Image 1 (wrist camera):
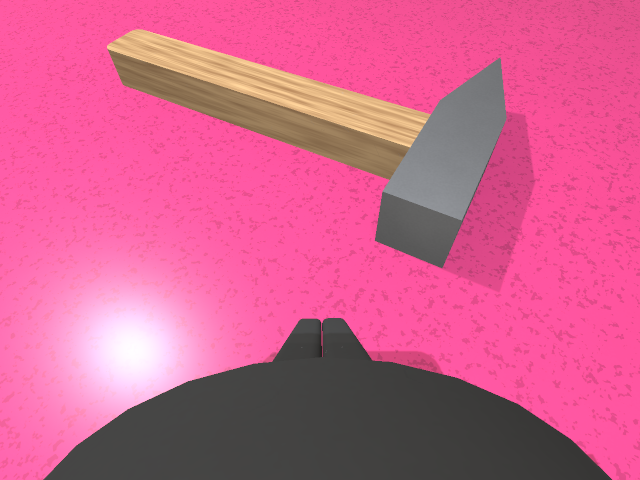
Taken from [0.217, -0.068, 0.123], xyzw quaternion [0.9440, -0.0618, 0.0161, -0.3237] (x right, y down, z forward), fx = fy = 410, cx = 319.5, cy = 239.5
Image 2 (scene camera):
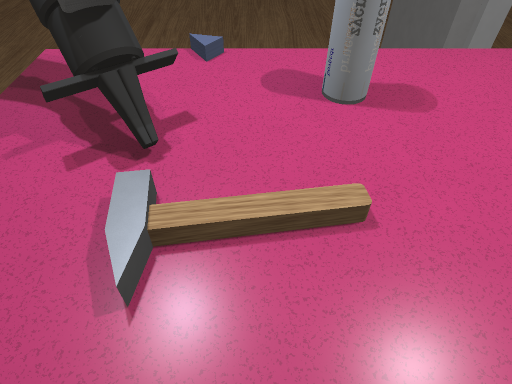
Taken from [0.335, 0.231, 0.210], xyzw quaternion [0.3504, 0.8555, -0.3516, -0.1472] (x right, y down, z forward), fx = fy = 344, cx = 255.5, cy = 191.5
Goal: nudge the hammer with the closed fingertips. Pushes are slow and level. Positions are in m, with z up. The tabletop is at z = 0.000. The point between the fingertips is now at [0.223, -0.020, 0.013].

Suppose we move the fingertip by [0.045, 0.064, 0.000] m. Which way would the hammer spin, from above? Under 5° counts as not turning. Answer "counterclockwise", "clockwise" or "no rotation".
no rotation

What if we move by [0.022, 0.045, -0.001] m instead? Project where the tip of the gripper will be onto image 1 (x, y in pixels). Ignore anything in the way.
[366, 220]

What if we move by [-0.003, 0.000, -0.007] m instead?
[313, 356]
